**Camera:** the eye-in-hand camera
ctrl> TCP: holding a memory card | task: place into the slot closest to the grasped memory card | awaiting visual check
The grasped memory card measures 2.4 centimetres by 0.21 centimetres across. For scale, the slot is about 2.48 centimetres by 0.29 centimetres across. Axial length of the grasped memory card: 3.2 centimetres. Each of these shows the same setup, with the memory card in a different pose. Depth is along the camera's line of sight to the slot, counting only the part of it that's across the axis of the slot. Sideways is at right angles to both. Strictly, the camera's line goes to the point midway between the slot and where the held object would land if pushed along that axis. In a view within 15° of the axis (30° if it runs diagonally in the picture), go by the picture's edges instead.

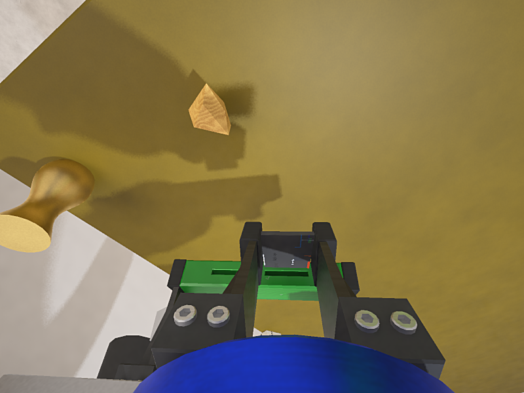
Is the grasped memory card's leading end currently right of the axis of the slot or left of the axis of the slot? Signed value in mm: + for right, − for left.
0.0
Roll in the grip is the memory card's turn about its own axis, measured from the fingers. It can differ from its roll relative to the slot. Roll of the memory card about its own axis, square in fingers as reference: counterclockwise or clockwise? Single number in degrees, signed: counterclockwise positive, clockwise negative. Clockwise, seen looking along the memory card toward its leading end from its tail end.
0
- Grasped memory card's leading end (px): (286, 266)

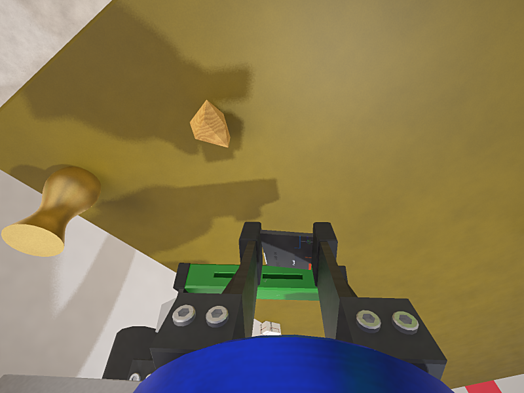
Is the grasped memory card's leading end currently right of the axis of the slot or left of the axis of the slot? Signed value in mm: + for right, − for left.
+3.4
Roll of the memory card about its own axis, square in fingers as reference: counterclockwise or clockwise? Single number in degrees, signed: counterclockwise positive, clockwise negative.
-6
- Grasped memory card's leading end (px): (288, 266)

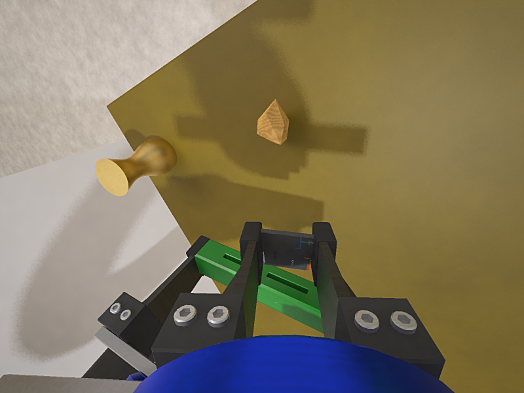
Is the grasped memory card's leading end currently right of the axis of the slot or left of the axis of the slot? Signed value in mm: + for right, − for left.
-0.8
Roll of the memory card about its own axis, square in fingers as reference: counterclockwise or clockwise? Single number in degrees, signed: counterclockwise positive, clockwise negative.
-7
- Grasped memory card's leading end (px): (286, 266)

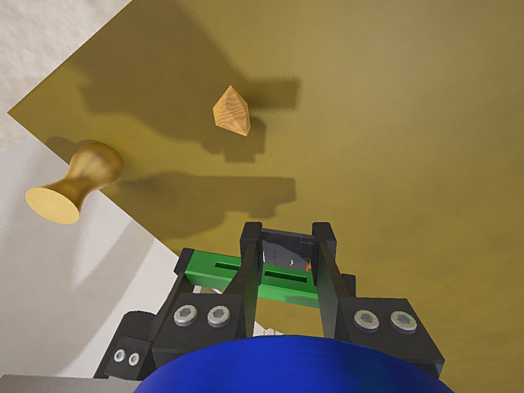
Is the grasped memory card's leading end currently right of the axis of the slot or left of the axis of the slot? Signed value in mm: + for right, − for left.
0.0
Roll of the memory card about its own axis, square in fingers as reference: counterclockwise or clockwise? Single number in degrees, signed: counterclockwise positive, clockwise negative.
-9
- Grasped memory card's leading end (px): (286, 265)

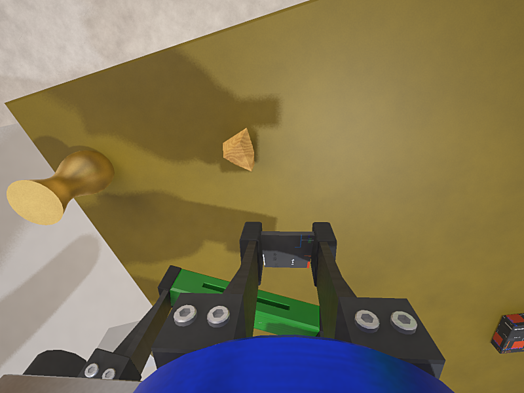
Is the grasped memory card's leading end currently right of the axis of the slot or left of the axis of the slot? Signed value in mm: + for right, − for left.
+1.2
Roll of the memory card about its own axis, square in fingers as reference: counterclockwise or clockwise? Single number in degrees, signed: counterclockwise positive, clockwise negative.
0
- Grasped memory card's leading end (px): (286, 266)

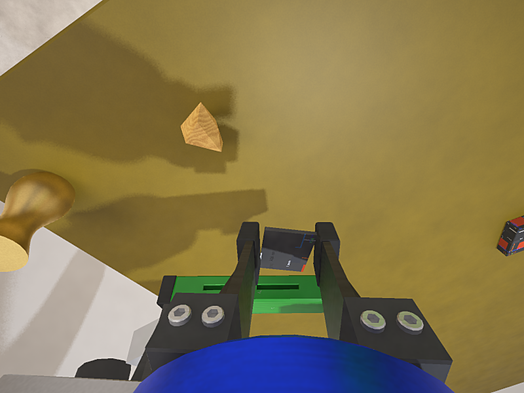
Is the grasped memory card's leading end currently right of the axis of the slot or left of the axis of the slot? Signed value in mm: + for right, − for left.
+0.5
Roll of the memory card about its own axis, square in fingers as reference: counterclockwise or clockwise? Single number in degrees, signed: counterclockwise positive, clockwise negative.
0
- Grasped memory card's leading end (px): (280, 268)

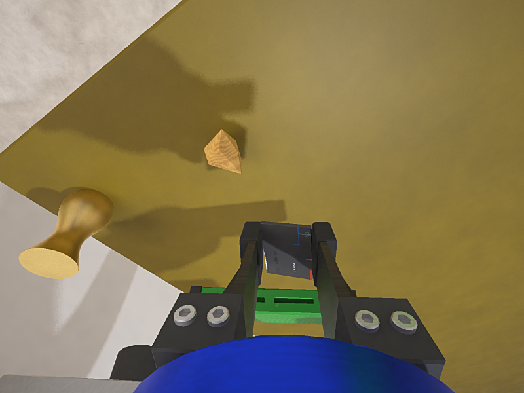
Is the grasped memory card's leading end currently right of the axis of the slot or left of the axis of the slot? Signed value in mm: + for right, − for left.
-3.3
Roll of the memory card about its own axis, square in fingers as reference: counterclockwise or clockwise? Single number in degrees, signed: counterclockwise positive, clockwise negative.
-14
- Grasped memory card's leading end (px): (289, 275)

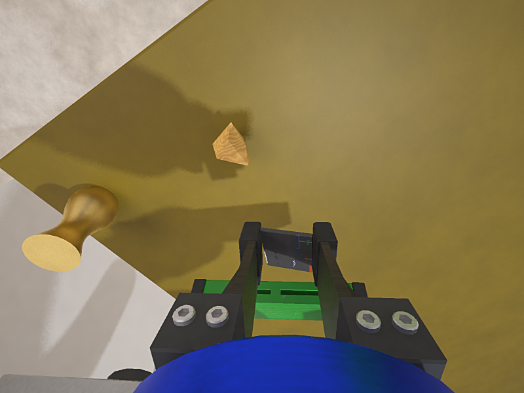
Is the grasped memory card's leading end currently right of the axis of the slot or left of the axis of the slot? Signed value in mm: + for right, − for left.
-7.4
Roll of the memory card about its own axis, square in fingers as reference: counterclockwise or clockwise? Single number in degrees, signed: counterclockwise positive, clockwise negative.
-11
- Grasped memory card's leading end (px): (289, 267)
